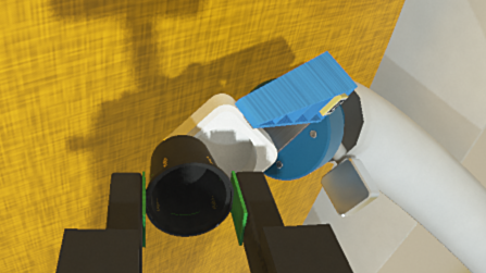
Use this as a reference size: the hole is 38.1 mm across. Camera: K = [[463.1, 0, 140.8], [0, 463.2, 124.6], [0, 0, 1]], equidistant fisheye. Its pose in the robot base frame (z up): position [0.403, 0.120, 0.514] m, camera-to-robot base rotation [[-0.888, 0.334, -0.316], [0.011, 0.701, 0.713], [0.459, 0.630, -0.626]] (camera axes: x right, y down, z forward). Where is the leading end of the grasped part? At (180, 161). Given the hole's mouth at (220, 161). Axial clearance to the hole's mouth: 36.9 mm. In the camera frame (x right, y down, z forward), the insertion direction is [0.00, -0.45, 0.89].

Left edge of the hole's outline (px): (184, 169)
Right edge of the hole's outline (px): (256, 153)
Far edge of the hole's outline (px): (226, 190)
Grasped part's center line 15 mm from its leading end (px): (185, 181)
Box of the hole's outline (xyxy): [183, 128, 256, 191]
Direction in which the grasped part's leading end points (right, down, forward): [-0.04, -0.44, 0.90]
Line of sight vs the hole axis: 32.9°
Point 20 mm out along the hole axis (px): (226, 183)
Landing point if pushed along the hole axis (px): (174, 121)

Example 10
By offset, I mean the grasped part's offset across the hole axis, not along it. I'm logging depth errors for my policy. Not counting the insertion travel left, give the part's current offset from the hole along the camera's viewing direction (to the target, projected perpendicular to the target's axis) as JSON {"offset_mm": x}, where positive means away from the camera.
{"offset_mm": -28.0}

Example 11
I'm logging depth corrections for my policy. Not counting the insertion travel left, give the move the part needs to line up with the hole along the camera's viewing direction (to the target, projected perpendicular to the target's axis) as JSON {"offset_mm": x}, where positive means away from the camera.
{"offset_mm": 28.0}

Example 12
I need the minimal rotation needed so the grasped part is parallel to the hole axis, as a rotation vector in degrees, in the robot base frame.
[-1, 2, 1]

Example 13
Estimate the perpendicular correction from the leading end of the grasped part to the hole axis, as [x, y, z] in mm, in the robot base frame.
[-18.0, 21.8, 17.4]

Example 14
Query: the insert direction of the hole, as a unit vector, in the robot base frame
[-0.43, 0.32, -0.84]

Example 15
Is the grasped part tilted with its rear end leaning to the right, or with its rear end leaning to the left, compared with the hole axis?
Right

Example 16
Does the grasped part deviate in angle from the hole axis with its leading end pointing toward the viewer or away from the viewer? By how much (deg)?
0.5° away

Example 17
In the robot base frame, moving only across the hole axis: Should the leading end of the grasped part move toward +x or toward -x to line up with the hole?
-x
